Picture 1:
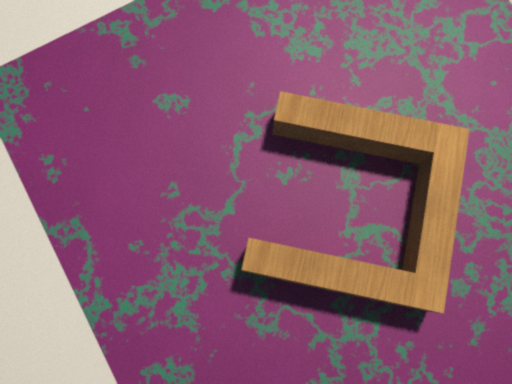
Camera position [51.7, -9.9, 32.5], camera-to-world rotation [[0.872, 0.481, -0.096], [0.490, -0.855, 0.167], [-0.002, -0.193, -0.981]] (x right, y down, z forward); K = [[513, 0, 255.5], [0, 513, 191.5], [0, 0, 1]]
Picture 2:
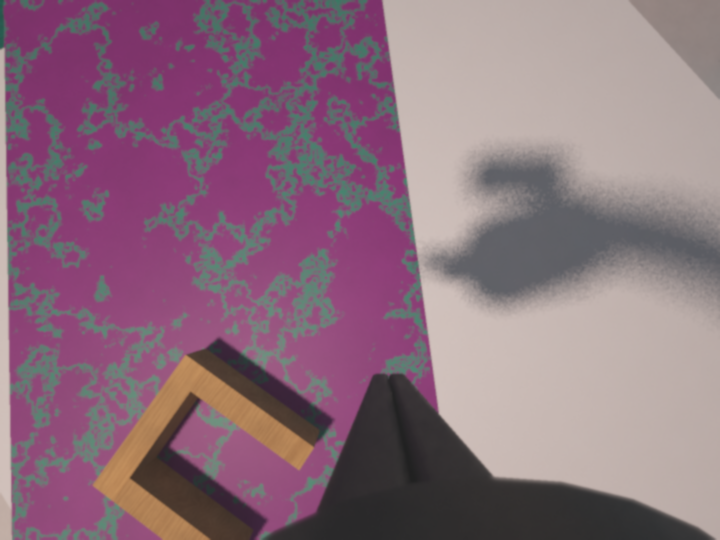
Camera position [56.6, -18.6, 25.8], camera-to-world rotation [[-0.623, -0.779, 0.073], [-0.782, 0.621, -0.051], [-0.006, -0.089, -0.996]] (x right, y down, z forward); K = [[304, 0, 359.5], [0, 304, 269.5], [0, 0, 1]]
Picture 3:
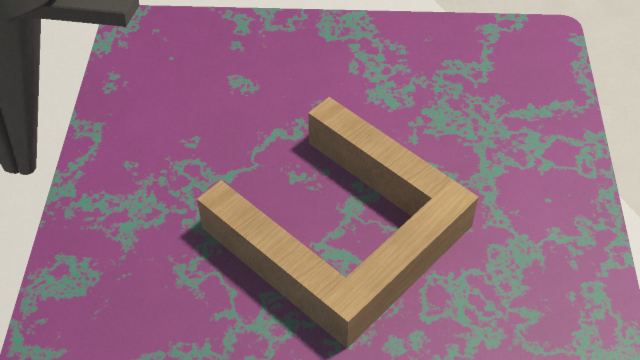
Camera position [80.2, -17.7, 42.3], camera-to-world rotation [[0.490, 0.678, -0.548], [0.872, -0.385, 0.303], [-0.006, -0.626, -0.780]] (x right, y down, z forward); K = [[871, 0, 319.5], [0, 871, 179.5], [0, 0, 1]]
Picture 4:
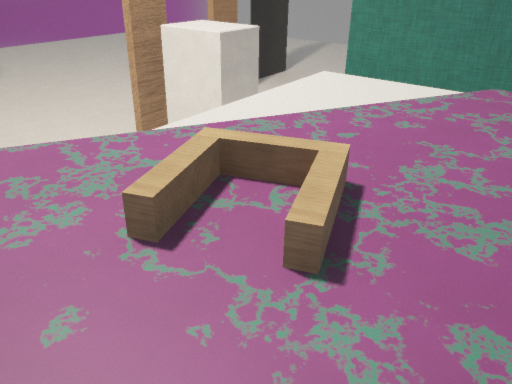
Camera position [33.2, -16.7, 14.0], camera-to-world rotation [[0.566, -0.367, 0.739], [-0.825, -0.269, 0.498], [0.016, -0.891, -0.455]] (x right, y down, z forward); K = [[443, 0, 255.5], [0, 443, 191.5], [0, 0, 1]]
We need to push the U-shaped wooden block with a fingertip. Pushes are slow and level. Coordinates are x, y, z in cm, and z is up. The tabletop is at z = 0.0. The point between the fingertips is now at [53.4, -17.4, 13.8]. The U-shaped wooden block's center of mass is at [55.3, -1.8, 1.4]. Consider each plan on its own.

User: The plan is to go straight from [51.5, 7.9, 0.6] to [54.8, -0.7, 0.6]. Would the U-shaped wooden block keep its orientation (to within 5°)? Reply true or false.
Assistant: true

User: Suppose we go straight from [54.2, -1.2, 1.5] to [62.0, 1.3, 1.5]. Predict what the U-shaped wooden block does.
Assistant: It slides, and turns clockwise by about 15° (seen from above).

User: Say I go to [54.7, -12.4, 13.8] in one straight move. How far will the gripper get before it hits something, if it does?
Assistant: All the way

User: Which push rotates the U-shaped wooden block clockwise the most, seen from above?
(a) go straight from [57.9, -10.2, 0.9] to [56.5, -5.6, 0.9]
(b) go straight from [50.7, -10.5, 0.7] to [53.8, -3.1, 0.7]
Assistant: (b)

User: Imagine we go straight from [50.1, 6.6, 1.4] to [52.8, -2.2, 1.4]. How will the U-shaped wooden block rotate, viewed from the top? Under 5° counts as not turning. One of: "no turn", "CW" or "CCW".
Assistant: CCW

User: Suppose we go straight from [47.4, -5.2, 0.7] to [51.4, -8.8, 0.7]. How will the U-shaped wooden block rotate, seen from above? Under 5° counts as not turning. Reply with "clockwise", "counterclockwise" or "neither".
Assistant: counterclockwise

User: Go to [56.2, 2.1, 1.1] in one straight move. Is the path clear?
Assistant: No.

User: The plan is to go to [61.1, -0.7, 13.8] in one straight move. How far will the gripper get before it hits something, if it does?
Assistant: All the way

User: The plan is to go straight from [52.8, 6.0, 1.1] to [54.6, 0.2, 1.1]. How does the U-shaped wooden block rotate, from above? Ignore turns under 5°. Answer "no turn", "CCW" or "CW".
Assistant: no turn

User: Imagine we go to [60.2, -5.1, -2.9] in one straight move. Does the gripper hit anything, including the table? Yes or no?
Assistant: Yes
